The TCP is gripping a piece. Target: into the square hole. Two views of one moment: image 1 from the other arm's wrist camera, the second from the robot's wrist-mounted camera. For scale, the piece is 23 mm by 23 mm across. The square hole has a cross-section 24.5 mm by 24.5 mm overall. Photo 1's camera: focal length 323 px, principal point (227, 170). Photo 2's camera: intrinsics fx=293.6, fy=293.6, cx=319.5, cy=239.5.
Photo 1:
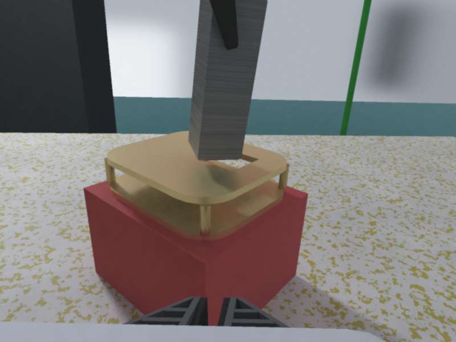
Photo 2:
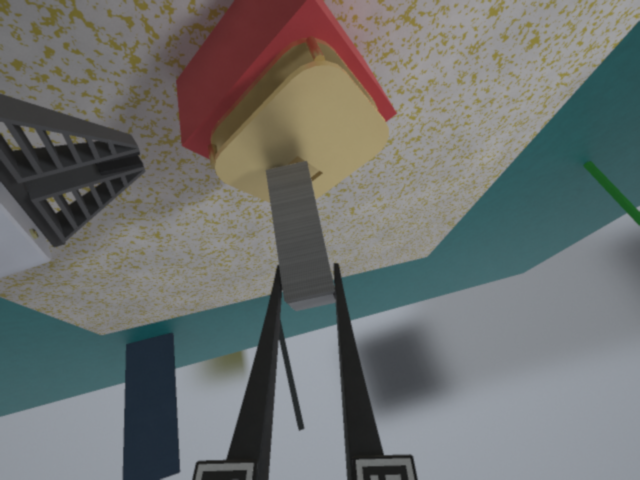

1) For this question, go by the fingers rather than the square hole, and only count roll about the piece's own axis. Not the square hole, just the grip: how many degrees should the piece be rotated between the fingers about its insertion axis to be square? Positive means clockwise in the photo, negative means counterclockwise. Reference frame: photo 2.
6°
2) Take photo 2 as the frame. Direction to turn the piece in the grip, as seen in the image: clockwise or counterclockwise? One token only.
clockwise
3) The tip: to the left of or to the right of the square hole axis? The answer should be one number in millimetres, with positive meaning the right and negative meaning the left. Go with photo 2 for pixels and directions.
-3
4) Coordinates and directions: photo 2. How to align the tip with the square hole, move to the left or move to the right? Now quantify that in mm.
3 mm right
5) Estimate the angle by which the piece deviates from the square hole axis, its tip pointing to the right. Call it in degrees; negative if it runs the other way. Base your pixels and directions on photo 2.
6
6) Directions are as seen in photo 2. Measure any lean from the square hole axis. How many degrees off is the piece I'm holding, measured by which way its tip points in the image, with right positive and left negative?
6°
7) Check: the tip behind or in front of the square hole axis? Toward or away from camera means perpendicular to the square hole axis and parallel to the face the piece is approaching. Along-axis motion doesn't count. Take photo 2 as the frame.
In front
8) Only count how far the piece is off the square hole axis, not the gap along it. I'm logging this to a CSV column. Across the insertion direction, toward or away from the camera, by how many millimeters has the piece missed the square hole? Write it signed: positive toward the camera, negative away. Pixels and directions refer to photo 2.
10
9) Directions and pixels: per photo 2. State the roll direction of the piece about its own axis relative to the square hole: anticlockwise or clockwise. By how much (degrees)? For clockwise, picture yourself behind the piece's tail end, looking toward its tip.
31° clockwise
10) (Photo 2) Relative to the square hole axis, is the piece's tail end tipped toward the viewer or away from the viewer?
Away
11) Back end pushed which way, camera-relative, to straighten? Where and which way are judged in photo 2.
Toward the camera.
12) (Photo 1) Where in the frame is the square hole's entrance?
(228, 159)
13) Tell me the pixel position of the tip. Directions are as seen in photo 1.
(213, 151)
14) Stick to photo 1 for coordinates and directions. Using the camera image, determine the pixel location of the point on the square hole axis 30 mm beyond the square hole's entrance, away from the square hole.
(231, 105)
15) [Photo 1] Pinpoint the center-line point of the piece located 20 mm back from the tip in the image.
(218, 115)
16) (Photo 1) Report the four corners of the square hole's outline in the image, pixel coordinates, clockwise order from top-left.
(197, 158), (226, 148), (259, 159), (231, 171)
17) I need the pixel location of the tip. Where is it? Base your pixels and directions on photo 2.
(290, 176)
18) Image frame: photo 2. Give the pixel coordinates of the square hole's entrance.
(296, 176)
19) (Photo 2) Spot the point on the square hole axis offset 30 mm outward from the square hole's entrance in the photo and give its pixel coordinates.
(309, 216)
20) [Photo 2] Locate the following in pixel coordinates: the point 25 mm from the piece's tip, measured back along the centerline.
(296, 213)
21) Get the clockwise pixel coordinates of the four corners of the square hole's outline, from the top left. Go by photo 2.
(268, 180), (297, 155), (323, 173), (295, 194)
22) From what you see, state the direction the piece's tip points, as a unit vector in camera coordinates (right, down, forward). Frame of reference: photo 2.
[-0.19, -0.90, 0.40]
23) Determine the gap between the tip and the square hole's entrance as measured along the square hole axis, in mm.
6
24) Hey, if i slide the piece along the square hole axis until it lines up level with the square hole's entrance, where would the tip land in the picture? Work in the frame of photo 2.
(287, 167)
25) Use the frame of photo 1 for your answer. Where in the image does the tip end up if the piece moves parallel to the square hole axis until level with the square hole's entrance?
(213, 162)
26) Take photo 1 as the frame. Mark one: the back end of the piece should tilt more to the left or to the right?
left
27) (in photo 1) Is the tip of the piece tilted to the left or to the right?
The tip is tilted to the left.
